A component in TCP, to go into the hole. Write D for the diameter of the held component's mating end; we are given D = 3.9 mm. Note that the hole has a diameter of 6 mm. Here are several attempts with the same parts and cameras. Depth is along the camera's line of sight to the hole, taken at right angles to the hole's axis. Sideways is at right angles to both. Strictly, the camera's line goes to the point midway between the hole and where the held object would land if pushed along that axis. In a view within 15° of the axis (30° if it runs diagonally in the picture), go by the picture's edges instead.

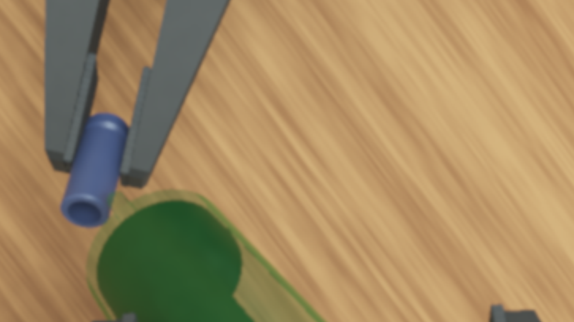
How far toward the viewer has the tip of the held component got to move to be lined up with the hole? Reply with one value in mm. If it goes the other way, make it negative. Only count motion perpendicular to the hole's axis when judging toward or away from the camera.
-6.6
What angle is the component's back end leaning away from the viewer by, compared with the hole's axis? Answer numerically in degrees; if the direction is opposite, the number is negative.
-25
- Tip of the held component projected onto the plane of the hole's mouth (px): [116, 194]
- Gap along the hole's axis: 1.0 mm

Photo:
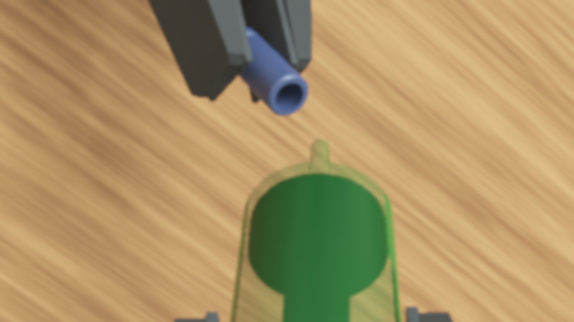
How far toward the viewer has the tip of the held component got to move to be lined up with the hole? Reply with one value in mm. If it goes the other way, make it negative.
-1.6
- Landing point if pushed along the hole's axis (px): [276, 100]
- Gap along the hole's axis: 16.9 mm

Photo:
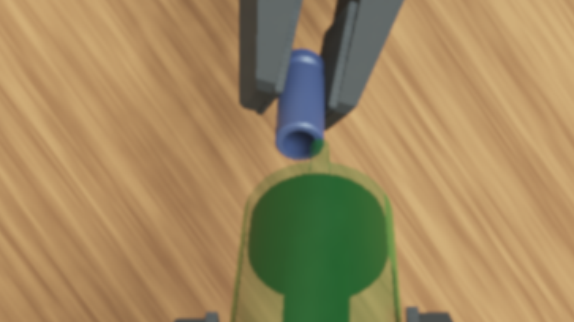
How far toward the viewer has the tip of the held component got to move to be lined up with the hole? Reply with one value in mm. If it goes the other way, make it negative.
+0.2
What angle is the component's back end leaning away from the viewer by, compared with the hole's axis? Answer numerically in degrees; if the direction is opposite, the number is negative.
-5
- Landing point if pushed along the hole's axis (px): [320, 144]
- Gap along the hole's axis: 0.3 mm

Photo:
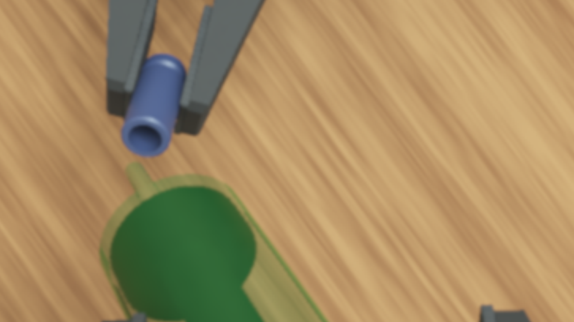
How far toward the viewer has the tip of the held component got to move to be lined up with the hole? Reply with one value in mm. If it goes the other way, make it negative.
+1.6
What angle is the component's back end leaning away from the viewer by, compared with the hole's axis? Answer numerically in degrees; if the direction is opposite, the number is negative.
-12
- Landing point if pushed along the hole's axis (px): [141, 145]
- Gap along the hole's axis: 7.2 mm

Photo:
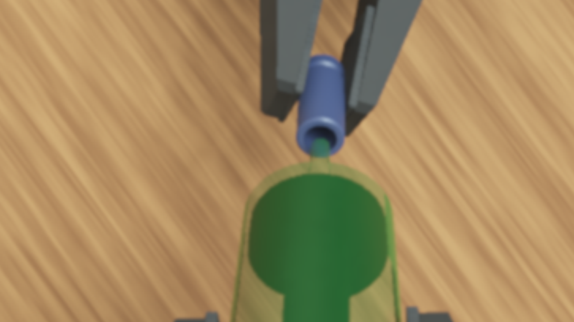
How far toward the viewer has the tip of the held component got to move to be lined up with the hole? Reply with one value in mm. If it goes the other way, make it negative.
0.0
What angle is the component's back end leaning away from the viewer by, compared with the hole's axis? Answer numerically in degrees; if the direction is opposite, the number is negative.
0
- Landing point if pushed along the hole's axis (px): [320, 139]
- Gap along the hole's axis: 2.0 mm

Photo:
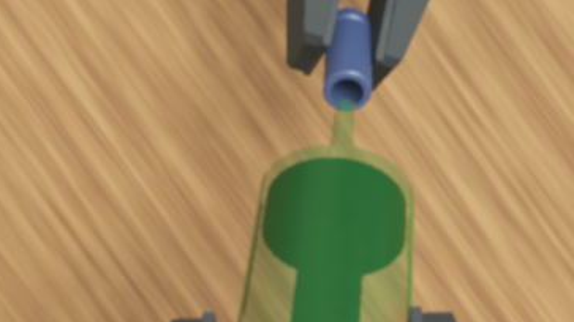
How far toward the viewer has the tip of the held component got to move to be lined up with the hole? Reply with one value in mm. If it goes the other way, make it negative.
-3.4
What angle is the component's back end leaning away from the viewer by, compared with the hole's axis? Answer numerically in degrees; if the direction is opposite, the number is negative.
+8
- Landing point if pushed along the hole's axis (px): [345, 76]
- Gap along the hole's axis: 8.9 mm

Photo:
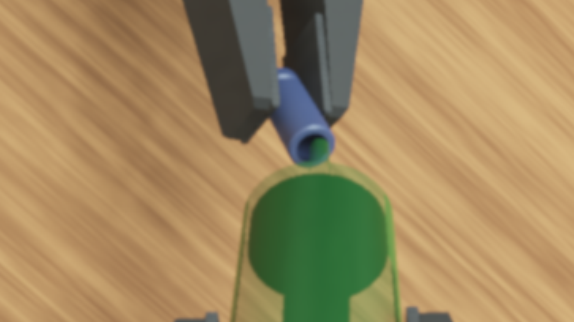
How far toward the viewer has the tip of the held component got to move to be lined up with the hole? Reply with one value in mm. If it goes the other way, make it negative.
0.0
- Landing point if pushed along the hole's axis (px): [319, 144]
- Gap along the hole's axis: 0.7 mm

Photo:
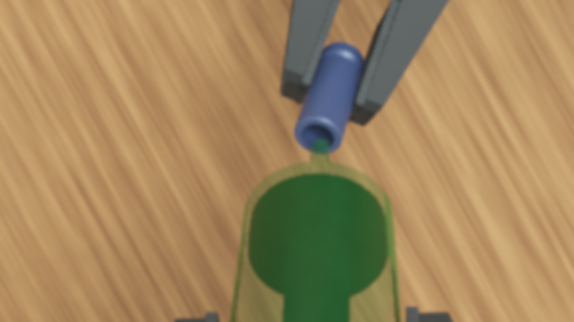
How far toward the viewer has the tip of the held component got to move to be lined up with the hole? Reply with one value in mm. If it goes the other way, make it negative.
+0.7
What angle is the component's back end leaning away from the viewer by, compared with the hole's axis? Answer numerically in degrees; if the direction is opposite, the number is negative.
-9
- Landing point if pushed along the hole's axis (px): [321, 141]
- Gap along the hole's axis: 1.1 mm
